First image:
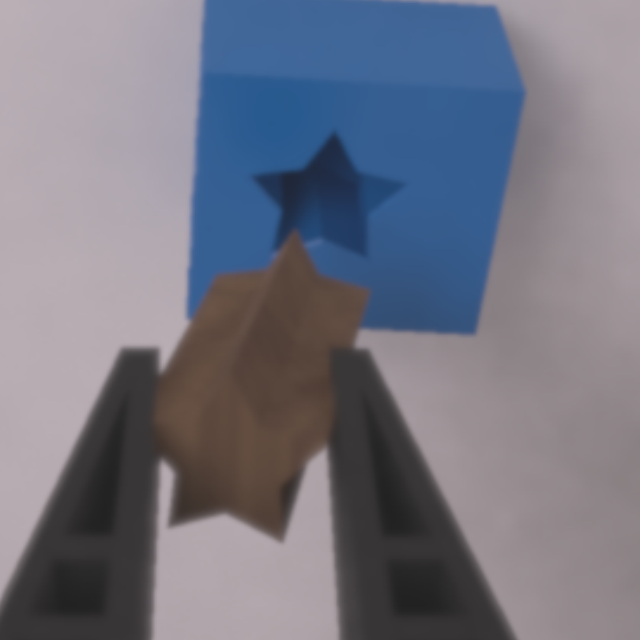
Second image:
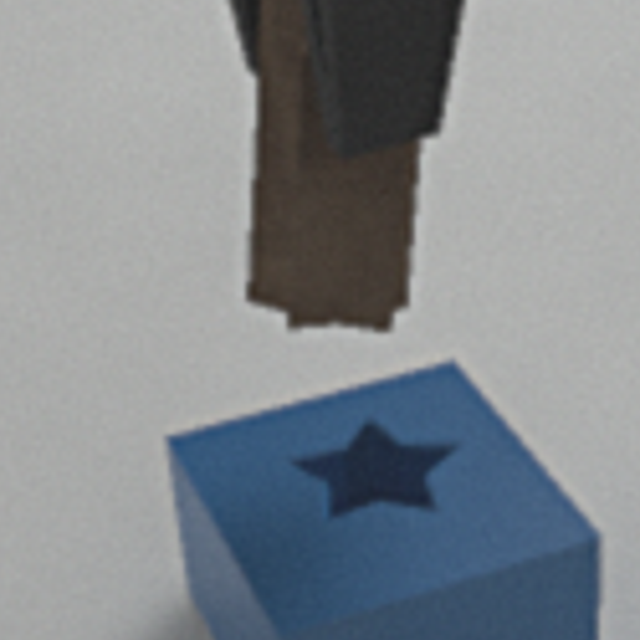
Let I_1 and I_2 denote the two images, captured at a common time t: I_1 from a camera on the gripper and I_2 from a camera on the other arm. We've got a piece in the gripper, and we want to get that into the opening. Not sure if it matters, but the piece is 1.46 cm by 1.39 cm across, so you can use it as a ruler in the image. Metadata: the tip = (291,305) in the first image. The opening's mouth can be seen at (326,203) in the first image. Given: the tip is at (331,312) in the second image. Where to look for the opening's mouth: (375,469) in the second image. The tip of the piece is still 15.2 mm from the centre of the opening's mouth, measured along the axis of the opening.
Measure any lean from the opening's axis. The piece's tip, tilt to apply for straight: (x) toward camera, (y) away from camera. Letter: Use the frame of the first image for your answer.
x
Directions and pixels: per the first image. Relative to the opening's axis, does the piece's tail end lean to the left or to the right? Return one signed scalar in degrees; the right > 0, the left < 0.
-10
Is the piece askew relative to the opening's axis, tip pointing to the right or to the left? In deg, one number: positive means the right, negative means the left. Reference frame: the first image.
+10
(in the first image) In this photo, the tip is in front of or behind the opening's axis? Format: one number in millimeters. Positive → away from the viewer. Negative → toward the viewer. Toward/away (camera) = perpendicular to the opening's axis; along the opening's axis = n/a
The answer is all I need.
+1.1
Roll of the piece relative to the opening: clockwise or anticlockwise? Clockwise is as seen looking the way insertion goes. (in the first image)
anticlockwise
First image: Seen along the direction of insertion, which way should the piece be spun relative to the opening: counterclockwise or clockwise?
It should be spun clockwise.
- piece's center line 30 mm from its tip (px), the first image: (228,460)
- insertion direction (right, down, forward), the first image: [0.00, -0.57, 0.82]
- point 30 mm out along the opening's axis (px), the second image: (356,174)
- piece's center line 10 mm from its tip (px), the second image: (338,199)
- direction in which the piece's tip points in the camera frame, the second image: [-0.09, 0.92, 0.37]
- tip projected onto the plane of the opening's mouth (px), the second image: (341,451)
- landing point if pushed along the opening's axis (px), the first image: (286,215)
